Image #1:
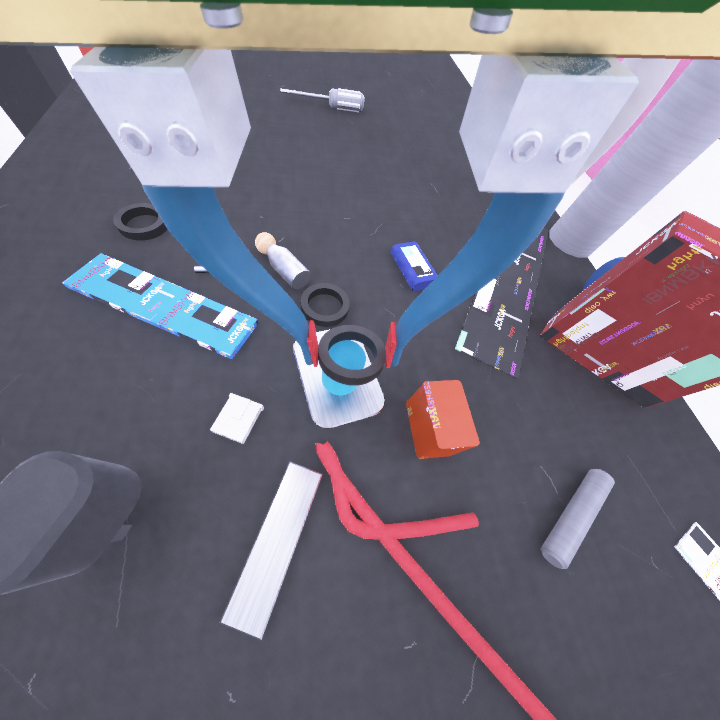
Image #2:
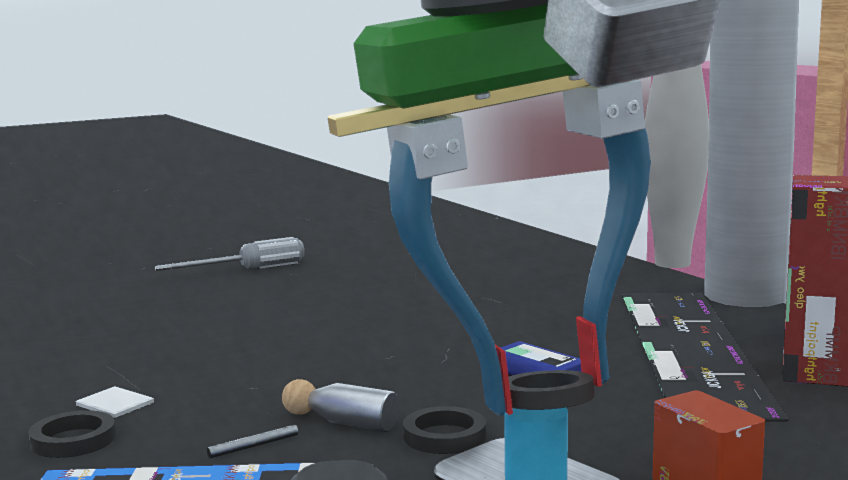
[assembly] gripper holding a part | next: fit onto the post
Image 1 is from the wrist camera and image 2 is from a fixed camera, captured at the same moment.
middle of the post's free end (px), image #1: (344, 357)
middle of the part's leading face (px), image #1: (351, 357)
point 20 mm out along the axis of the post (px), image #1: (349, 336)
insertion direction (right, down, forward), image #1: [-0.13, 0.46, 0.88]
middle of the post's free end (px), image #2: (535, 410)
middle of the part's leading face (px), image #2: (546, 398)
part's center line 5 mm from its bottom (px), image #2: (545, 384)
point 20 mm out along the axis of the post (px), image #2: (535, 358)
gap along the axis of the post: 5 mm
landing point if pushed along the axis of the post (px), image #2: (546, 412)
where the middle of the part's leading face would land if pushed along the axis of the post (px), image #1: (349, 362)
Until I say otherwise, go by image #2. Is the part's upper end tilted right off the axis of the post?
no
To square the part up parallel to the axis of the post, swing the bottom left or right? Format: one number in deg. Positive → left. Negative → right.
5
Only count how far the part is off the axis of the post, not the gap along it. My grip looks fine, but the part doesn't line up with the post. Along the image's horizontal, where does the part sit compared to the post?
To the right of it.
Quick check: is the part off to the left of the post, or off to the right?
It's off to the right.
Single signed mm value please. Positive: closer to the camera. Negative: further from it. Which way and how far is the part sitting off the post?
1
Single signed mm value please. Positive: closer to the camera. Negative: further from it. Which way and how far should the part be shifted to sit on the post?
-1
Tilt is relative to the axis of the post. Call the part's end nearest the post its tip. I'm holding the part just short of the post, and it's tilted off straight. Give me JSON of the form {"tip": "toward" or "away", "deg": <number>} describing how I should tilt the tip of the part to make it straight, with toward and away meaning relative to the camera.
{"tip": "away", "deg": 8}
